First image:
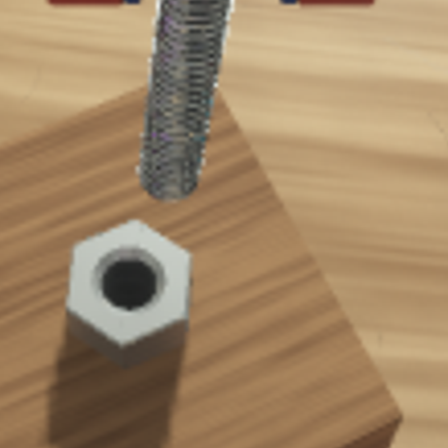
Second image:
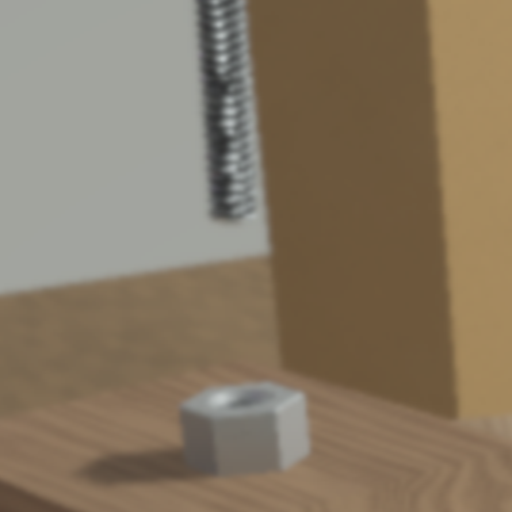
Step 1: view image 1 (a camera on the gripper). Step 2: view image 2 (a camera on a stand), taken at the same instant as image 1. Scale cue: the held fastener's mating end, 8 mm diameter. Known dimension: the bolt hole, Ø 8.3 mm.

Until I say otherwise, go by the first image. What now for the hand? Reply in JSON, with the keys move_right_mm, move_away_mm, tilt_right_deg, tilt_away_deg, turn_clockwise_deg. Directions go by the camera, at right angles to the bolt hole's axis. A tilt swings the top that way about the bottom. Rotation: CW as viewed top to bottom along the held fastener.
{"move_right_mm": -6.6, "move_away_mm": -0.7, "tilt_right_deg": -5, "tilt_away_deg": -1, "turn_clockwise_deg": 0}
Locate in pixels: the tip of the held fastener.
[168, 176]
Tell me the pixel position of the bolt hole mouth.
[128, 280]
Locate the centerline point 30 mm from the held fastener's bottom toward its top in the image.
[189, 38]
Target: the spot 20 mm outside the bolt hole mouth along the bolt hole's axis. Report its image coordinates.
[121, 220]
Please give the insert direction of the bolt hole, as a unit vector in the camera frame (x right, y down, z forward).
[-0.04, 0.59, 0.81]
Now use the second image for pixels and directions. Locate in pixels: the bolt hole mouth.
[241, 398]
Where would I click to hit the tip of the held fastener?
[233, 216]
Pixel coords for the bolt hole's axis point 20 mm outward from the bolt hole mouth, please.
[227, 275]
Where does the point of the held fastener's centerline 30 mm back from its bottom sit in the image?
[220, 17]
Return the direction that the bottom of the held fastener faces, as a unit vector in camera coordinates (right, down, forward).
[0.01, 0.87, 0.50]
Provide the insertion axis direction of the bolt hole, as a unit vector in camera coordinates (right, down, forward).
[0.06, 0.90, 0.42]
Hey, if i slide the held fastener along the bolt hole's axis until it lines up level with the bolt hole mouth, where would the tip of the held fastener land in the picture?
[254, 407]
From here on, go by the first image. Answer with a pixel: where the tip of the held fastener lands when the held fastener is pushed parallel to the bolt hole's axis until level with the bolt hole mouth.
[173, 272]
